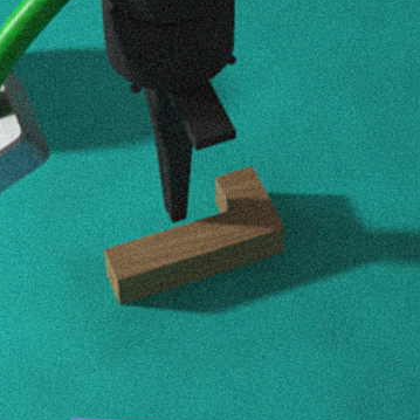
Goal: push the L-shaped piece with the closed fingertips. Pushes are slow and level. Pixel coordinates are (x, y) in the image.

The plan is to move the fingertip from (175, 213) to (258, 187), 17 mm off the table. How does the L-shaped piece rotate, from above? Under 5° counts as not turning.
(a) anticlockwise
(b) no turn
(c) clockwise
c
